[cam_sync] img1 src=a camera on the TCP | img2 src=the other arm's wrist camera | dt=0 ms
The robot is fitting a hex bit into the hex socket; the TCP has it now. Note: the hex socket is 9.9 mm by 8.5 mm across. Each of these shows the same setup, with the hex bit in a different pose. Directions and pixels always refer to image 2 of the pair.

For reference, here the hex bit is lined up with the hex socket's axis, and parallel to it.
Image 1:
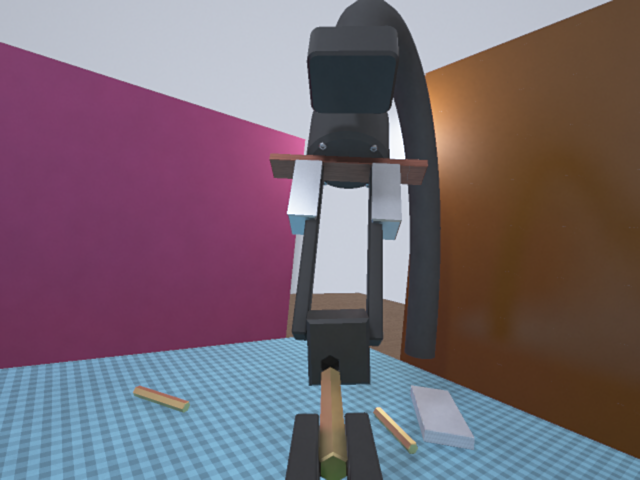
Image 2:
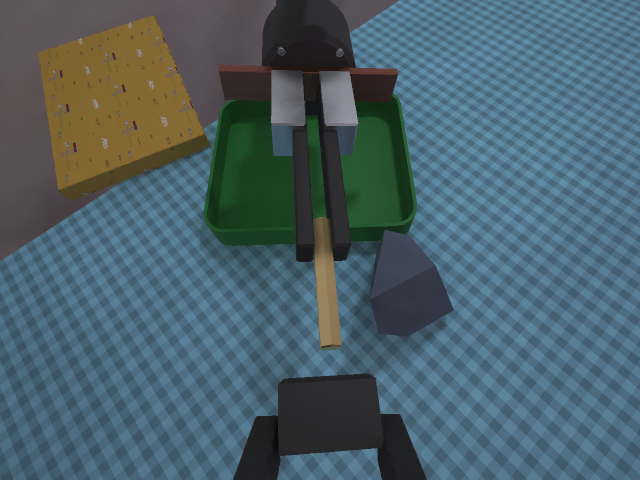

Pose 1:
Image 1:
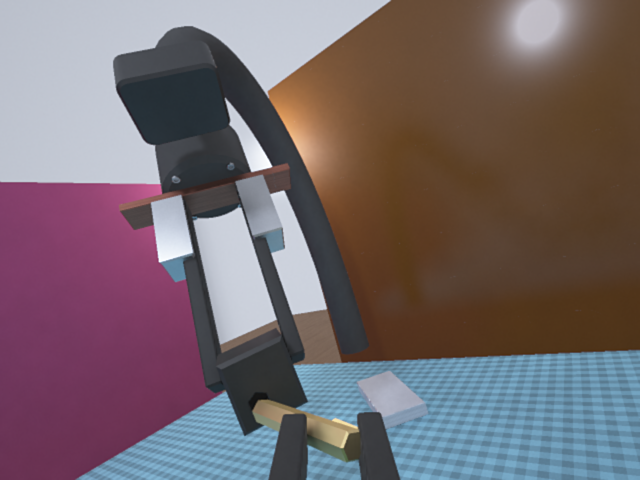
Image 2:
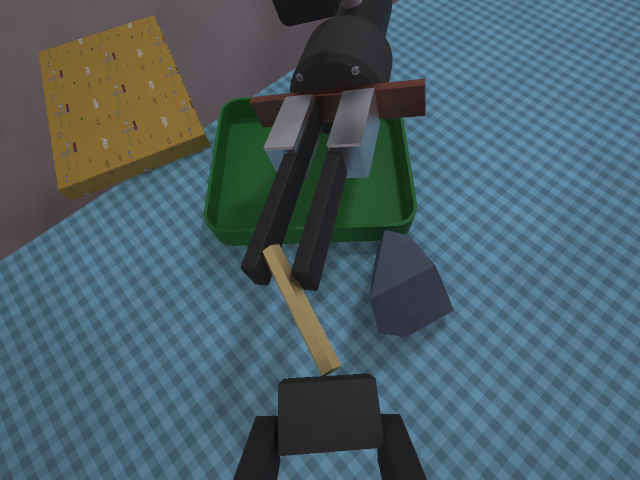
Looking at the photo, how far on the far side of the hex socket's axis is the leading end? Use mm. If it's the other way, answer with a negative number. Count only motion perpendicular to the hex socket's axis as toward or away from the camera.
2
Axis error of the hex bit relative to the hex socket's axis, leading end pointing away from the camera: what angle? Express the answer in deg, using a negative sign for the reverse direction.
3
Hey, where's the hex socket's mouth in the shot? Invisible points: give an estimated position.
x=333, y=383
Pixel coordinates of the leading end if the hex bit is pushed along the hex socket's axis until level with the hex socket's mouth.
x=333, y=383

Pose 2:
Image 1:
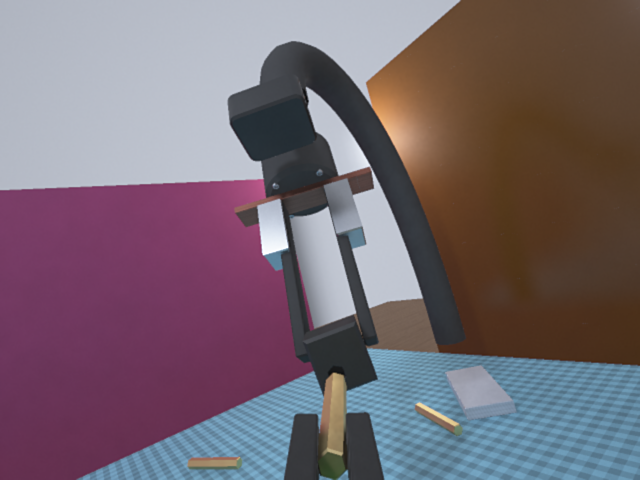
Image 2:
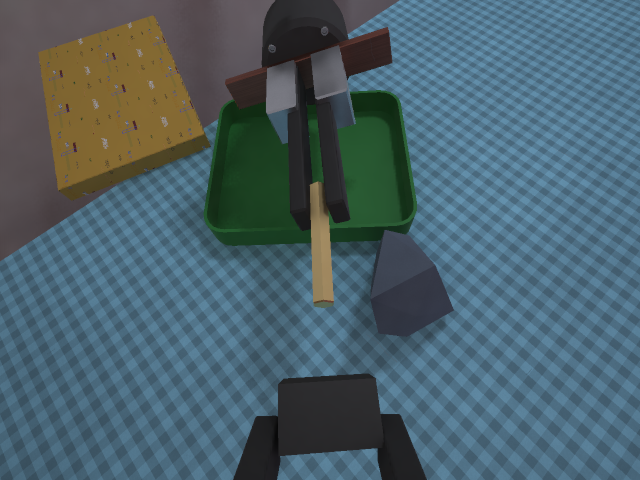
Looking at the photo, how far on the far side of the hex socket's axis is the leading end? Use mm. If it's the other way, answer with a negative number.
-7
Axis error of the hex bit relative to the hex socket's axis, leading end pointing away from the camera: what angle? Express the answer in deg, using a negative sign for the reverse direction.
0
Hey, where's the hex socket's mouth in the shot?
x=333, y=383
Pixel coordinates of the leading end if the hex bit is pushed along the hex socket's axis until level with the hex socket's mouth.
x=329, y=381

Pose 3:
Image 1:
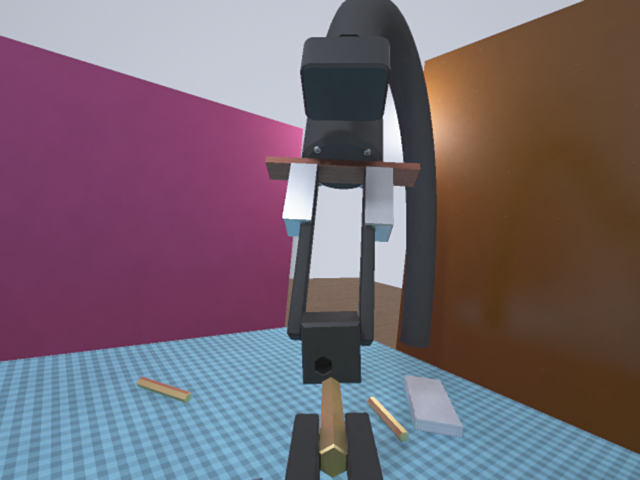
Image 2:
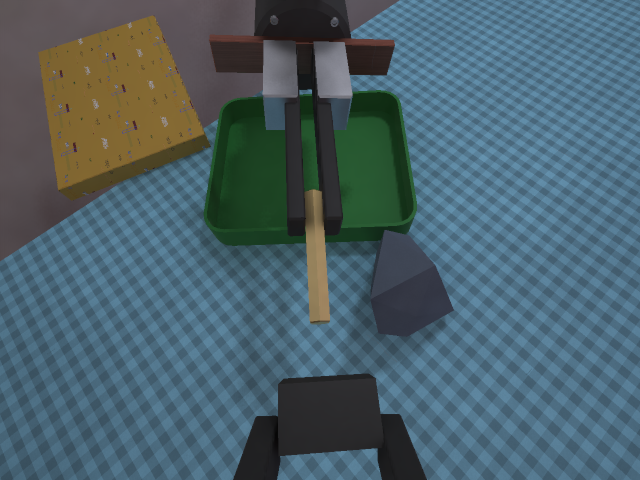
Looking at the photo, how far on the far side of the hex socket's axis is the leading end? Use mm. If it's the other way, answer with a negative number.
-1
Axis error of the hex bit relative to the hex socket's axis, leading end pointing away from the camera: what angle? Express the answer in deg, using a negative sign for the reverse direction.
9
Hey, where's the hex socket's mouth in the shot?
x=333, y=383
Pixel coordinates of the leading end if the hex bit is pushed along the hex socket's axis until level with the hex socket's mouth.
x=324, y=383
